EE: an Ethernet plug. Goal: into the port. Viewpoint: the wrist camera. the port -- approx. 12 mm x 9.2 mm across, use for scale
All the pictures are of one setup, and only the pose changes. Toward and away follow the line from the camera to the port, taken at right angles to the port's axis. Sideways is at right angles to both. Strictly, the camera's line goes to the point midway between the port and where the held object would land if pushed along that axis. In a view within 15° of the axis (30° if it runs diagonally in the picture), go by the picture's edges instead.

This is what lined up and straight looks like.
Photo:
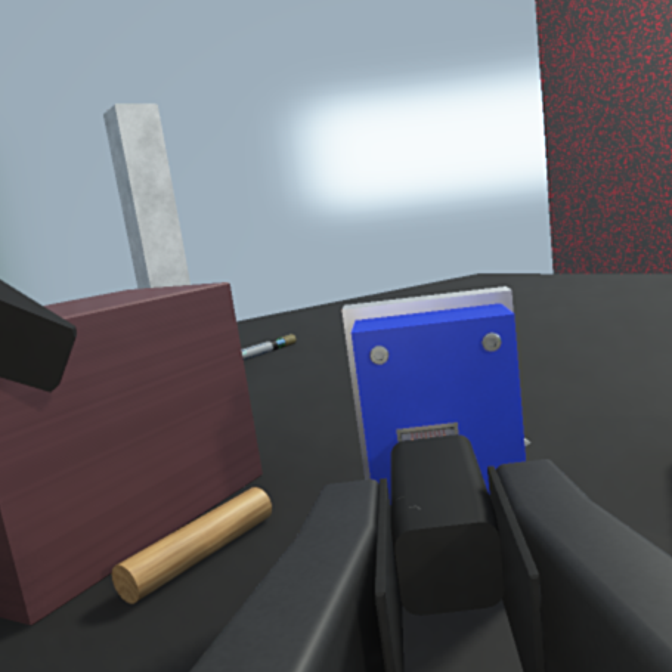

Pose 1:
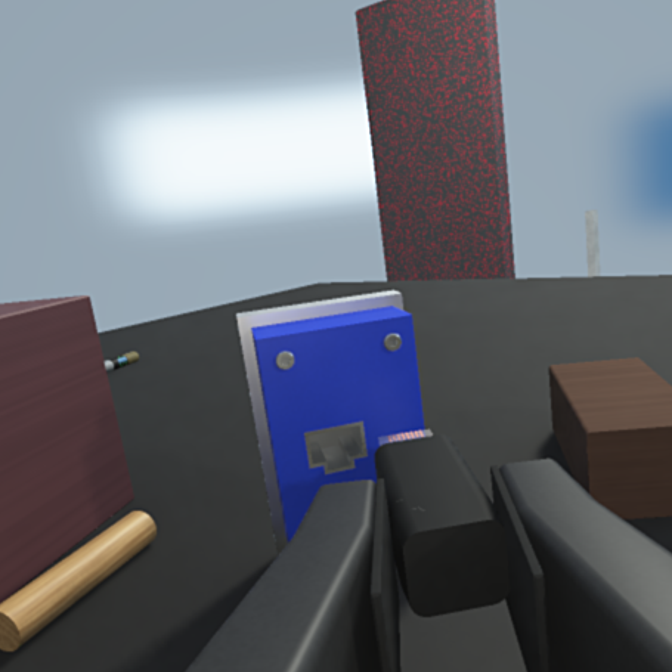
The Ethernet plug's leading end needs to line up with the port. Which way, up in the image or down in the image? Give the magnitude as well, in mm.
Down, 1 mm
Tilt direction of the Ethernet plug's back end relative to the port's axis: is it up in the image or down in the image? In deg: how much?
Down, 1°

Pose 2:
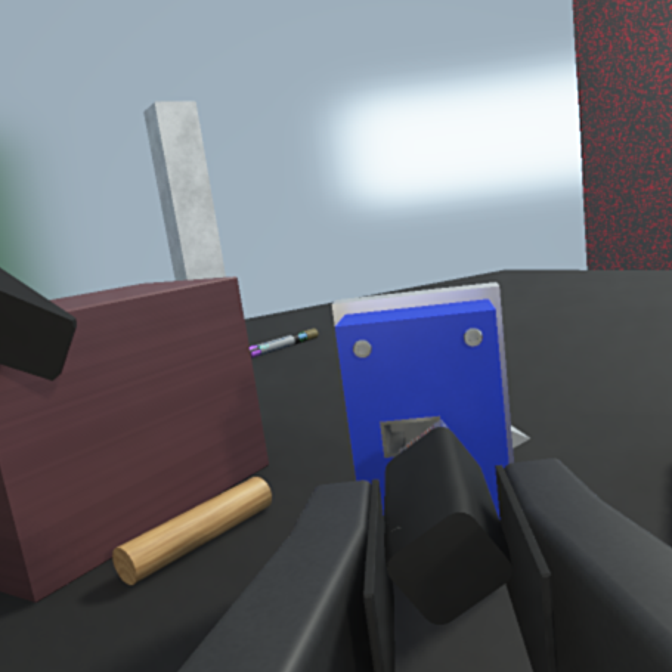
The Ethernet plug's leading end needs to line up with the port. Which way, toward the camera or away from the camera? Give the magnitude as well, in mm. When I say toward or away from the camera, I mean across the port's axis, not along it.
Toward, 1 mm
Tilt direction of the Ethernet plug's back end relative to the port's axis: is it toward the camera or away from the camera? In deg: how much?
0°

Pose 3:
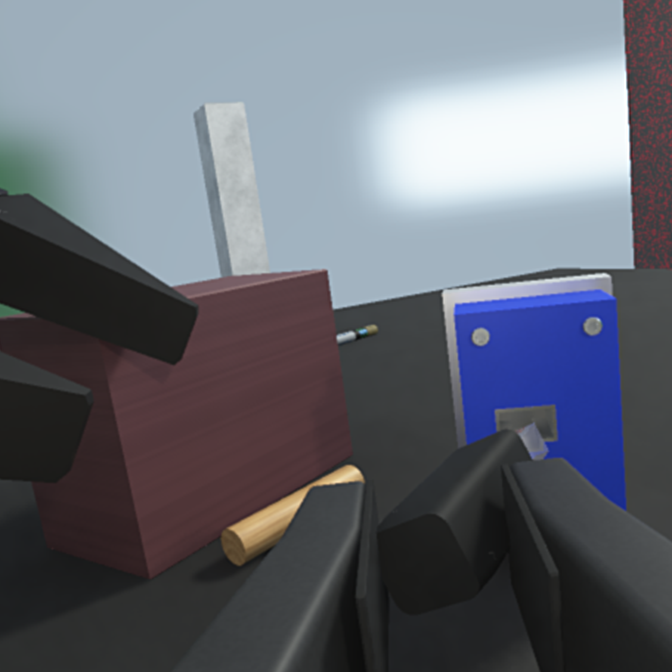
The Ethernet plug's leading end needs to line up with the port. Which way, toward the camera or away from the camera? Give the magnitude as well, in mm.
Toward, 1 mm

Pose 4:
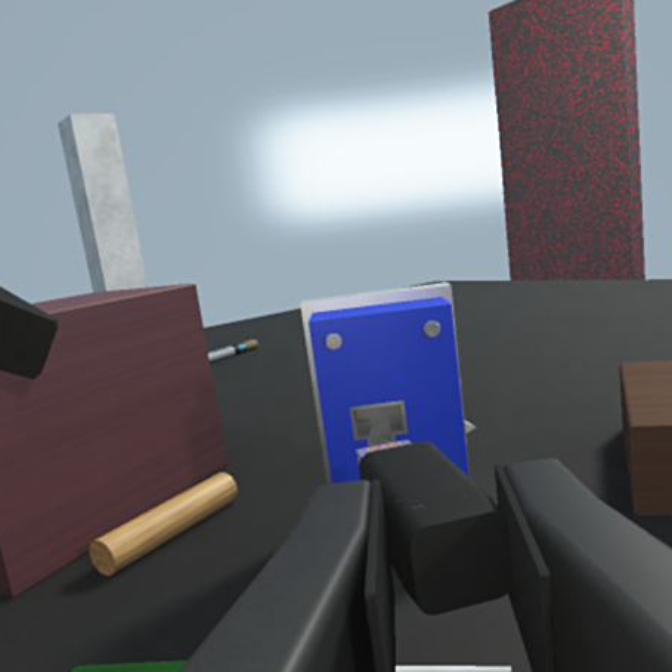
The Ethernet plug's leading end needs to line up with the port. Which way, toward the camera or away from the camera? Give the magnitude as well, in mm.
Toward, 2 mm
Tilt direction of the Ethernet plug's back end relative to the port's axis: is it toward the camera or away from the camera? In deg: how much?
Toward, 2°

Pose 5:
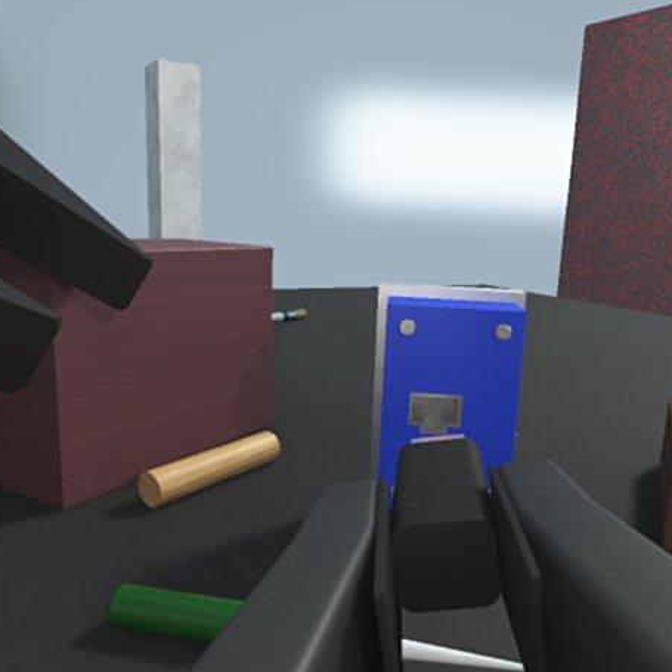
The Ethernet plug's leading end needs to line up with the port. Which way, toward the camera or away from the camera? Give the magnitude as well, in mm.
Toward, 1 mm
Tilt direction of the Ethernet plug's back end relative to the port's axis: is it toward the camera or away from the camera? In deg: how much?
Toward, 2°

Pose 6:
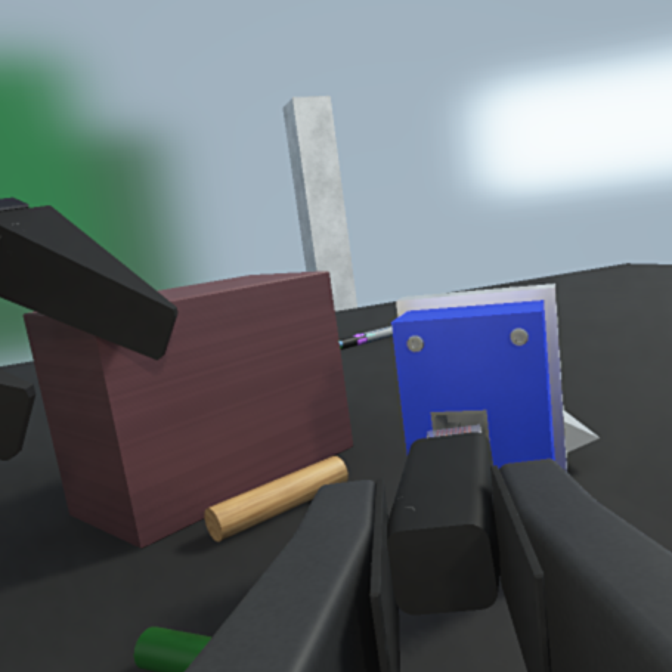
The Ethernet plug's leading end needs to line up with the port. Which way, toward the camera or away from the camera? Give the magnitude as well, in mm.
Away, 2 mm
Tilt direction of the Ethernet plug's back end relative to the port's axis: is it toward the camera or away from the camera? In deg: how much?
Toward, 2°

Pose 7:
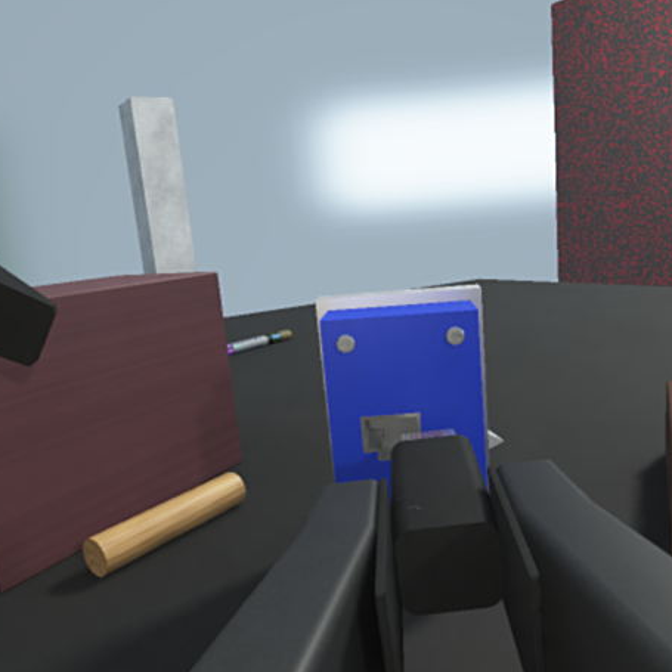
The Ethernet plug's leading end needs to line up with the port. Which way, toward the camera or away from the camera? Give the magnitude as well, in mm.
Toward, 1 mm
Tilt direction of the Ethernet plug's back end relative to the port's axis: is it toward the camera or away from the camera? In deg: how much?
0°
